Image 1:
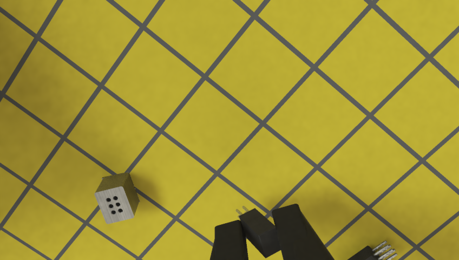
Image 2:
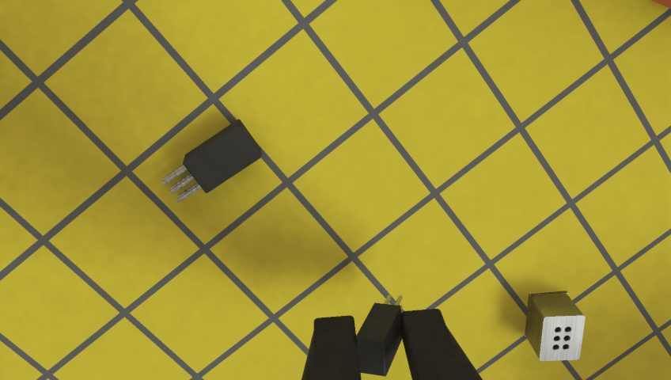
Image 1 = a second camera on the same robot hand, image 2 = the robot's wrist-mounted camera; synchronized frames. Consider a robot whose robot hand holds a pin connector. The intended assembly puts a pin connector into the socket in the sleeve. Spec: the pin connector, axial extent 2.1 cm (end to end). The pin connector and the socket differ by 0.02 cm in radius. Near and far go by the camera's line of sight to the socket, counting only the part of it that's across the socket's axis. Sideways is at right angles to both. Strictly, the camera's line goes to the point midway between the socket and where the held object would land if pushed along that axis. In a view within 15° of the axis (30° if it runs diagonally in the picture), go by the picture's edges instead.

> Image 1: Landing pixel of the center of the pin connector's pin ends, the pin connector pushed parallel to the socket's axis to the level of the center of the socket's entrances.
[241, 209]
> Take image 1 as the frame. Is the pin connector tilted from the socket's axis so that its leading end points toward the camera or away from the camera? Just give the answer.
Away
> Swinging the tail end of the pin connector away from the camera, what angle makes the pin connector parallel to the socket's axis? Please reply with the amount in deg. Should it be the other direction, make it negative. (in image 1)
9
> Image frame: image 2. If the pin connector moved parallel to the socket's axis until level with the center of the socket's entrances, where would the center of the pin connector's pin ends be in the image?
[393, 298]
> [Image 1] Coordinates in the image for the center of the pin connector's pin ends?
[242, 214]
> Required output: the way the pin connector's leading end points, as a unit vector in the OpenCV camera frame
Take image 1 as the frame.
[-0.38, -0.23, 0.90]
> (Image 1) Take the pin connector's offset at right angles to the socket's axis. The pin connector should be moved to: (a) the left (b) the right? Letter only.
a
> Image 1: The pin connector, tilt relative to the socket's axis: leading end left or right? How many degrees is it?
Left, 19°
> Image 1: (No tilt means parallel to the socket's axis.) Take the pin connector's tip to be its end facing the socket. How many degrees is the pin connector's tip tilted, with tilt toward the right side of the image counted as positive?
-19°
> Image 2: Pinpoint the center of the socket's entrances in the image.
[562, 338]
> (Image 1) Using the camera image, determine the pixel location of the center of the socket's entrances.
[114, 205]
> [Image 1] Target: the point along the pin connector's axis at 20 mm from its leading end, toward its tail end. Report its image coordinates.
[269, 240]
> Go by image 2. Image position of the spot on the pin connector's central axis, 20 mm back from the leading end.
[372, 354]
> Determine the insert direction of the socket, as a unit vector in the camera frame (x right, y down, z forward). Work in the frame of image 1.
[-0.03, -0.34, 0.94]
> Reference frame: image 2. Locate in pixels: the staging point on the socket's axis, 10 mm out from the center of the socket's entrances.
[578, 362]
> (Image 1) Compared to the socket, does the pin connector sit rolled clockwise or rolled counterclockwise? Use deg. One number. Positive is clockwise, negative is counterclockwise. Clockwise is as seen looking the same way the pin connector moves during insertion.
-3
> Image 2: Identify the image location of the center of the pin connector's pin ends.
[395, 306]
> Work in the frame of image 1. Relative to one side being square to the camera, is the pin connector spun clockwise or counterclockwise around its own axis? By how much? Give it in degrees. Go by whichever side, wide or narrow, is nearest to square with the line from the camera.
Clockwise, 23°
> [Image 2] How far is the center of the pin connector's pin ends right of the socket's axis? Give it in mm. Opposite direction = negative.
-32.9
